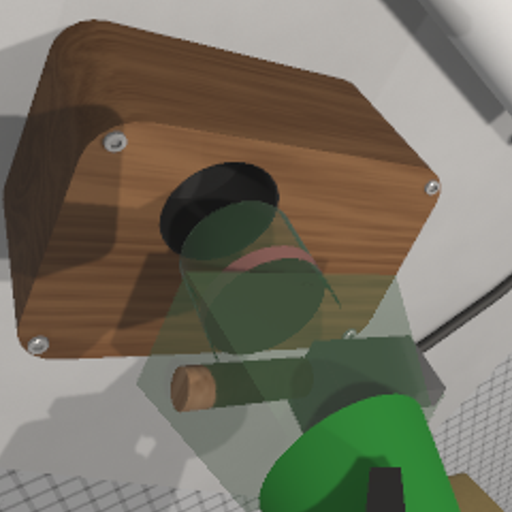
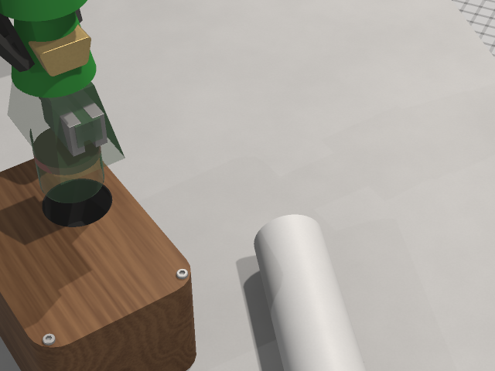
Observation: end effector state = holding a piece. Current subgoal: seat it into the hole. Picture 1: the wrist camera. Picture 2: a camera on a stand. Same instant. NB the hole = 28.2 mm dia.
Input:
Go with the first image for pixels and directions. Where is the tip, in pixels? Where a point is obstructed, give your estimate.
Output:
(235, 245)

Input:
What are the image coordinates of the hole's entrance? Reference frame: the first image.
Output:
(221, 212)

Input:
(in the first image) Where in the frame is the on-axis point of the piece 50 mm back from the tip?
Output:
(329, 429)

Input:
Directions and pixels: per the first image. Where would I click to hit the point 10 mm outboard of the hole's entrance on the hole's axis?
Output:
(234, 239)

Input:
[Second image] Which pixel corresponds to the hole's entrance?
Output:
(77, 202)

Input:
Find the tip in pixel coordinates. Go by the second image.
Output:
(72, 181)

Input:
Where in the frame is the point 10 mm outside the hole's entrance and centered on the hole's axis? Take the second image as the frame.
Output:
(74, 184)

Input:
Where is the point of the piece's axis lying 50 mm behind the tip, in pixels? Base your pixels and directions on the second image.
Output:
(56, 84)

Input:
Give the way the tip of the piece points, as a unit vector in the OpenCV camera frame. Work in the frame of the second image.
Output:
[-0.01, 0.72, 0.70]

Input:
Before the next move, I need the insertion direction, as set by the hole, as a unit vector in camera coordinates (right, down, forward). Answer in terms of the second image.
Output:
[0.00, 0.73, 0.68]

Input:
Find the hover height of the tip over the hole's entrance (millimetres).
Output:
11.8 mm

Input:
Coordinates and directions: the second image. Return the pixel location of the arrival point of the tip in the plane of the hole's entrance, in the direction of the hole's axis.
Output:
(76, 202)

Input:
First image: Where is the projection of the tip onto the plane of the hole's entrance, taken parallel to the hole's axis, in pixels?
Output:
(220, 213)

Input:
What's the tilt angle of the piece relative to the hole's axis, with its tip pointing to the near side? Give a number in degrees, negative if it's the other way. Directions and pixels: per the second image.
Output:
-1
